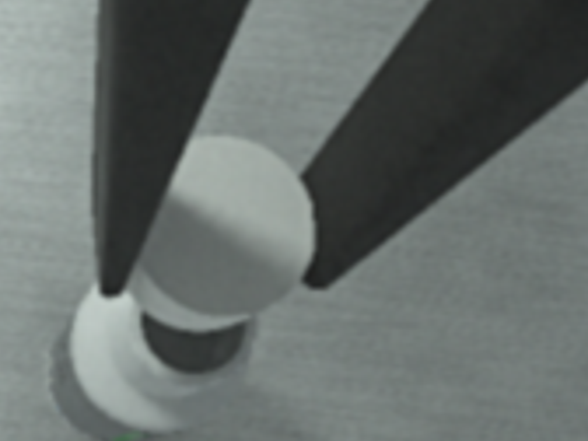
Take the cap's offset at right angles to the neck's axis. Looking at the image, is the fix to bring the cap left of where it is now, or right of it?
The fix is to bring it right.
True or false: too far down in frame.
False
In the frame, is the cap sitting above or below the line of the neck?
Above
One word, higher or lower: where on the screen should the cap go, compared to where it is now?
lower
